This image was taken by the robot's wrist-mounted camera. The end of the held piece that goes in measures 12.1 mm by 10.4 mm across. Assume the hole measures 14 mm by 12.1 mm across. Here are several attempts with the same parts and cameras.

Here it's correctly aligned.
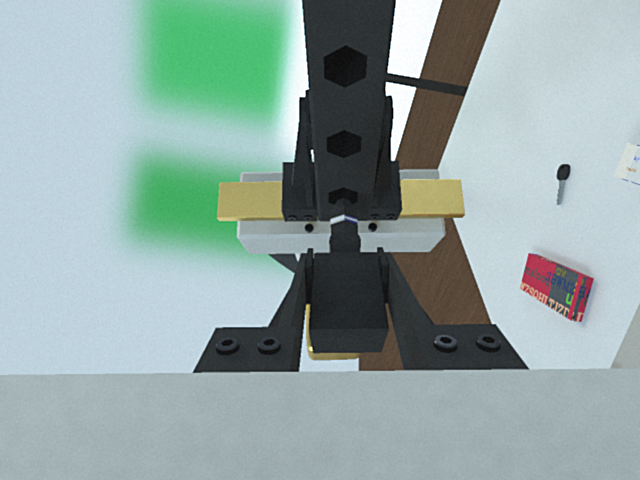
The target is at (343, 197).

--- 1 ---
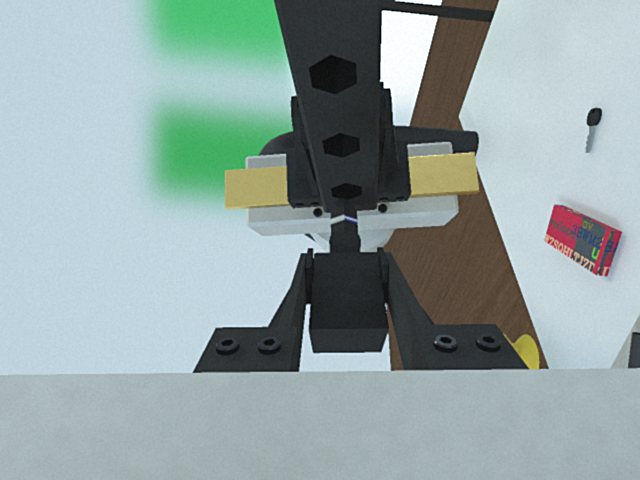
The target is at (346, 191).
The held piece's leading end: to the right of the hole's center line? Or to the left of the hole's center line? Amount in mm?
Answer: left, 1.6 mm

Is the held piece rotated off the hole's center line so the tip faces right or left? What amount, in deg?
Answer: right, 1°

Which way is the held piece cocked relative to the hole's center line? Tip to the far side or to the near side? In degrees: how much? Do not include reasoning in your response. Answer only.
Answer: far side, 8°

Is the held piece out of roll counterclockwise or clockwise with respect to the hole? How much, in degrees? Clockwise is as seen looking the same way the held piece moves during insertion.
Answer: clockwise, 4°

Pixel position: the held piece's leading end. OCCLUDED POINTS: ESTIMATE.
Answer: (343, 201)

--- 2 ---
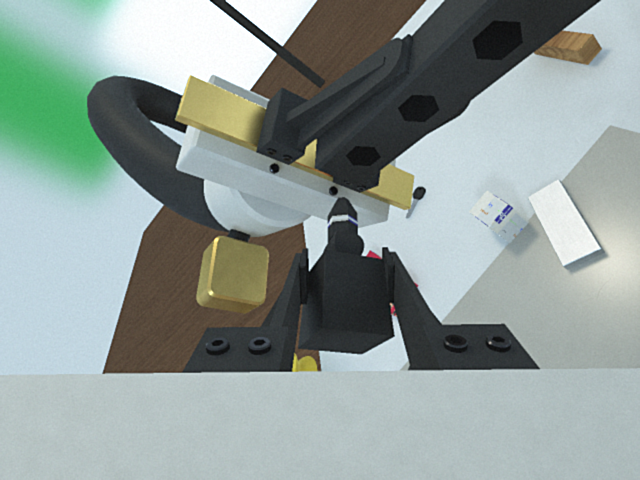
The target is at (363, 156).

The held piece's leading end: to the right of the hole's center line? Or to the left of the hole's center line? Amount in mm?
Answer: left, 8.1 mm

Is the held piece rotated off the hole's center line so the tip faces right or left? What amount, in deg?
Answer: left, 2°

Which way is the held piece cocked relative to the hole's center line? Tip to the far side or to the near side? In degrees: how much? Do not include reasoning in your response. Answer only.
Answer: far side, 2°

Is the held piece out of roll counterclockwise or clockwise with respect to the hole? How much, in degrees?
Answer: counterclockwise, 13°

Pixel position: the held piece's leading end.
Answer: (342, 200)
